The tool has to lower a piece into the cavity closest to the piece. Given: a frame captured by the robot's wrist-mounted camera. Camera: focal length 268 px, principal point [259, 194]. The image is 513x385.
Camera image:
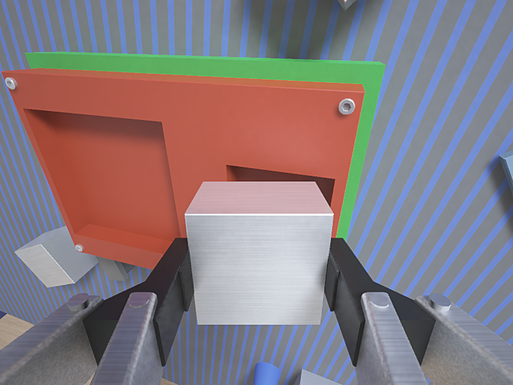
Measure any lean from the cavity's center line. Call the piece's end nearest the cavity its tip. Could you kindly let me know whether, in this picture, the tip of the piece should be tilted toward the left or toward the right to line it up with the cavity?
The tip should be tilted toward the right.
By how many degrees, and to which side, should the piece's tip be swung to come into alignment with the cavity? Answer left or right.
13 degrees, right
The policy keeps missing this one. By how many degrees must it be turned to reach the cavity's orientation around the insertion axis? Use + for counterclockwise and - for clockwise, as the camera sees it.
-2°
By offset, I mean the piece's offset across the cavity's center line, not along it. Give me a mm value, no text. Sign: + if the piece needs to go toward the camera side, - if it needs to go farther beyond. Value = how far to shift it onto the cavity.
-1.0
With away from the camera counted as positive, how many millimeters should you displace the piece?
1.0 mm
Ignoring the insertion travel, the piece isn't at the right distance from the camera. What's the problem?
It's too close to the camera.
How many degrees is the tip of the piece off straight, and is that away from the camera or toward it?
12°, away from the camera
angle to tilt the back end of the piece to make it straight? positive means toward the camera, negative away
-12°
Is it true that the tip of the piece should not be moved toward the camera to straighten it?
No
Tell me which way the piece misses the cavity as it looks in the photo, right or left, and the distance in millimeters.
Left, 4.7 millimeters
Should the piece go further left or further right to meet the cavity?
right
